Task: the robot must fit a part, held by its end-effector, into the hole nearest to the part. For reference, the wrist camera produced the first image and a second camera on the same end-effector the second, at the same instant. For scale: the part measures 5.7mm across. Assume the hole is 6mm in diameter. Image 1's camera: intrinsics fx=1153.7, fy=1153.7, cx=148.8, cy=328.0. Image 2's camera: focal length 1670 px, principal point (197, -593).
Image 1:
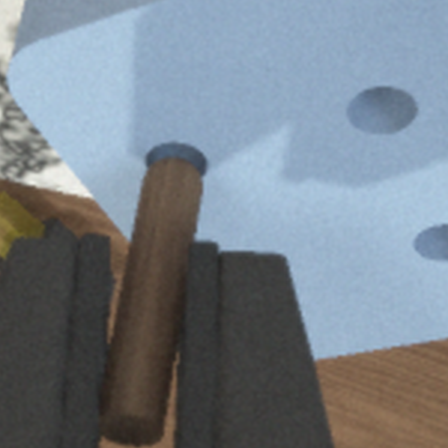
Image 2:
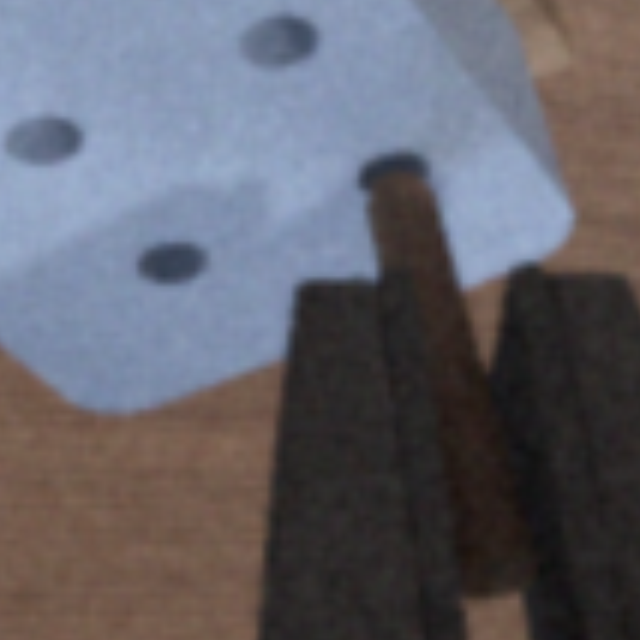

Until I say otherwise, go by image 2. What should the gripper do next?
Tilt the part's back end 2° left, pivoting on its tip. Then push it straight in.
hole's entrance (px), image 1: (176, 163)
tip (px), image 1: (176, 164)
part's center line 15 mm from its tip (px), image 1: (152, 294)
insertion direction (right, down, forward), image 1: [0.11, -0.84, 0.54]
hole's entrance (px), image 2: (393, 174)
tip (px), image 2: (394, 177)
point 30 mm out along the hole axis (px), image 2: (483, 604)
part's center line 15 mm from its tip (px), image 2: (443, 368)
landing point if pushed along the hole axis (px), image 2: (393, 175)
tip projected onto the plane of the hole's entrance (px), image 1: (176, 163)
